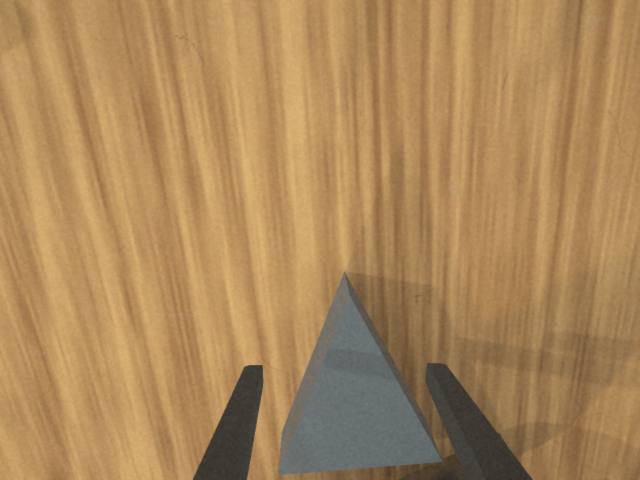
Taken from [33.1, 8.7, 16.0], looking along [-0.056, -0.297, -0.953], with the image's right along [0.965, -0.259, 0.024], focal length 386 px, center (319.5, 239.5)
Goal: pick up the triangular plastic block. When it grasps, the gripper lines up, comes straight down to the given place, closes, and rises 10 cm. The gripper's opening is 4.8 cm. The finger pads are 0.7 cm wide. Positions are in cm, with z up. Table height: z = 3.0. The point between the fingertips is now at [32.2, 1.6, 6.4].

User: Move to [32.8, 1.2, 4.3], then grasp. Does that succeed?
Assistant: Yes.

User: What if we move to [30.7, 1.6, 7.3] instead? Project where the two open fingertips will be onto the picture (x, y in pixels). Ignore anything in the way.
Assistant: [207, 406] and [383, 404]

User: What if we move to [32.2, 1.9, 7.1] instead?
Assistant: [257, 381] and [431, 379]

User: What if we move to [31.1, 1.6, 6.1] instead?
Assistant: [231, 375] and [390, 373]

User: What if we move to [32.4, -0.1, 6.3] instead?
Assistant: [288, 415] and [444, 413]
